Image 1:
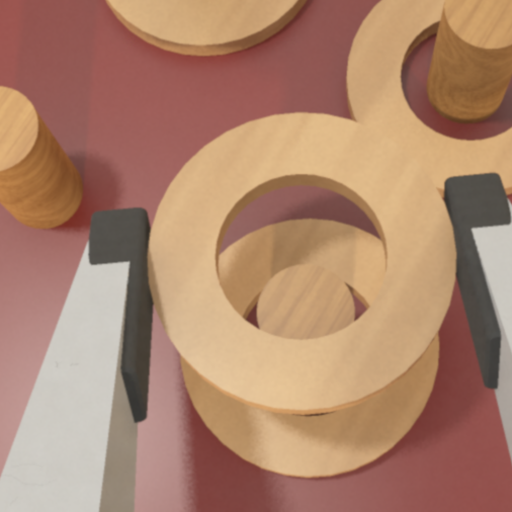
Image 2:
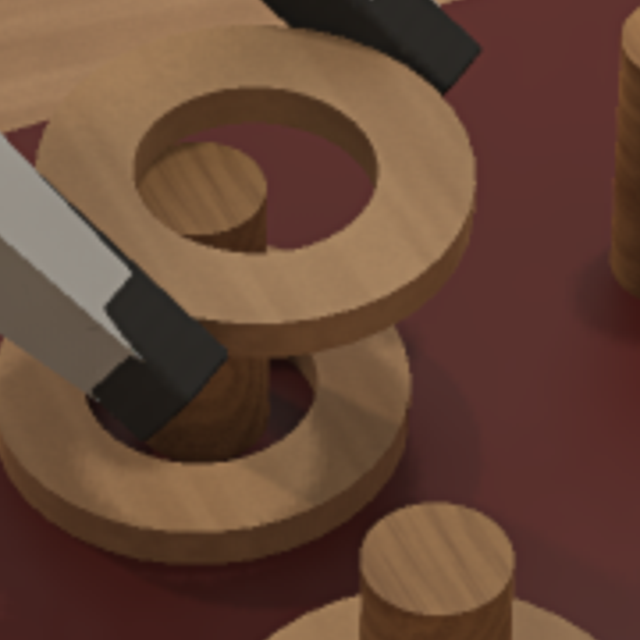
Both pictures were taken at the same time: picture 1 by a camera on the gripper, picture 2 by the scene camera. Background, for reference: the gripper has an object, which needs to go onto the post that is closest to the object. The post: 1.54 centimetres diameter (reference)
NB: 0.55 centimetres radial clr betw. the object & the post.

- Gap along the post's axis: 0.9 mm
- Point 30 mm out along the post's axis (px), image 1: x=301, y=266
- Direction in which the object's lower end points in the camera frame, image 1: [0.04, 0.31, 0.95]
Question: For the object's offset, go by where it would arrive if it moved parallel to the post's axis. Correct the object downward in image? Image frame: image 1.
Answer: Yes
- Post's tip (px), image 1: x=305, y=311
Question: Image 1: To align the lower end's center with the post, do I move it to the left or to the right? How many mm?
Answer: 0.6 mm right
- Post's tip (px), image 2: x=195, y=188
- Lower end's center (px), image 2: x=255, y=205
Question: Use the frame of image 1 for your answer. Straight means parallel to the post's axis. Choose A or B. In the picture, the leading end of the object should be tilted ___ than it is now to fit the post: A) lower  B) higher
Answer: B
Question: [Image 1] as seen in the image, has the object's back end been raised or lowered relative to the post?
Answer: it's been raised.
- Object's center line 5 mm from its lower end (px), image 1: x=301, y=255
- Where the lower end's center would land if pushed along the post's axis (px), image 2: x=255, y=211
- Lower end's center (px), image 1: x=301, y=264
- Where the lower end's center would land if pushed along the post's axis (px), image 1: x=301, y=265
